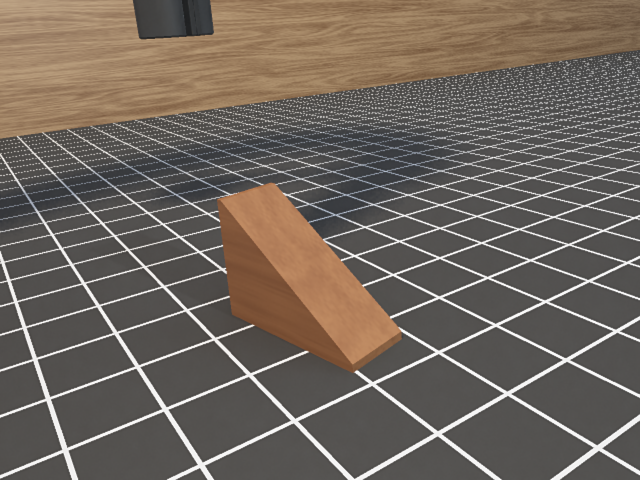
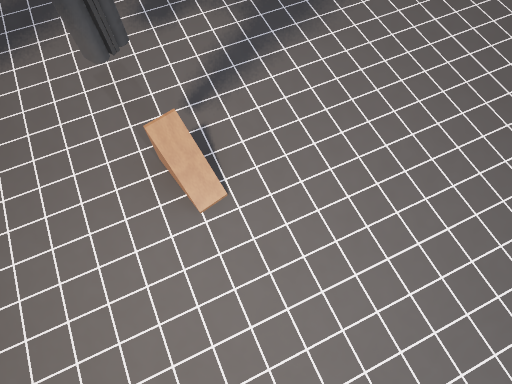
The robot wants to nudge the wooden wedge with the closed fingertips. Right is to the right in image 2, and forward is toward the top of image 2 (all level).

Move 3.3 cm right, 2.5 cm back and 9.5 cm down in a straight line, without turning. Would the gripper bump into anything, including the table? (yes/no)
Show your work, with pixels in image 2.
Path of the gripper's tip: (106, 47) to (191, 170)
Height above the table: 9.5 cm to 0.0 cm
After 5.7 cm, a finger hits the wooden wedge at (154, 122).
Answer: yes
